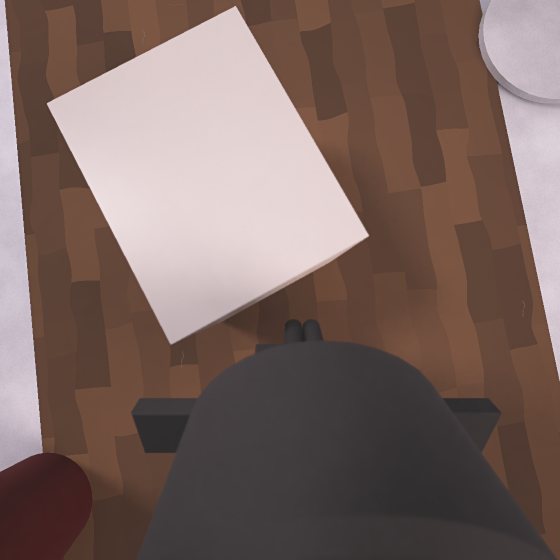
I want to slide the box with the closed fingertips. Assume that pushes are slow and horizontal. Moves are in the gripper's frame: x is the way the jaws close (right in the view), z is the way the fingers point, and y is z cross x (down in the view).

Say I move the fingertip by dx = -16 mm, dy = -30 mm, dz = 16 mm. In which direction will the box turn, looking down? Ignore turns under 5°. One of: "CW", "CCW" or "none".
none
